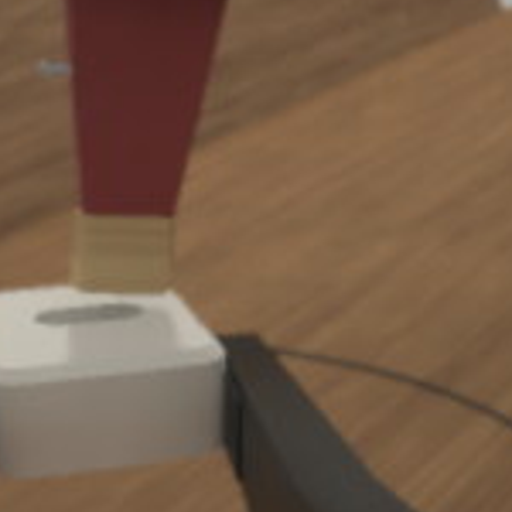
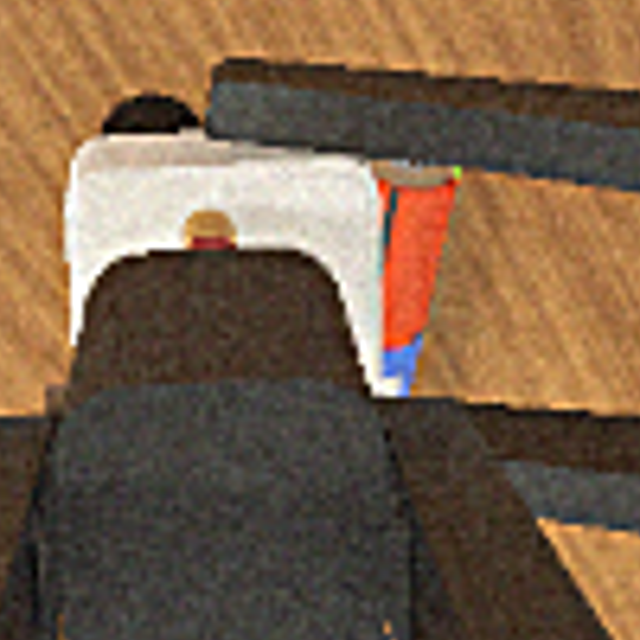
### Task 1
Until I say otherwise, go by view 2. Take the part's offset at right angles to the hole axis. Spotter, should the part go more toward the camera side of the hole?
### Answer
No
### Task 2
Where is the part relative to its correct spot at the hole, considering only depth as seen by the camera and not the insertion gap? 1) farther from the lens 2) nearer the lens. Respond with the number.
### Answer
2
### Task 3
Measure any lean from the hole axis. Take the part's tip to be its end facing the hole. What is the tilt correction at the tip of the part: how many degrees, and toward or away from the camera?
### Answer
7° toward the camera
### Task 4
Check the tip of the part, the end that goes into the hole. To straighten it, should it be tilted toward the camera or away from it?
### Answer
Toward the camera
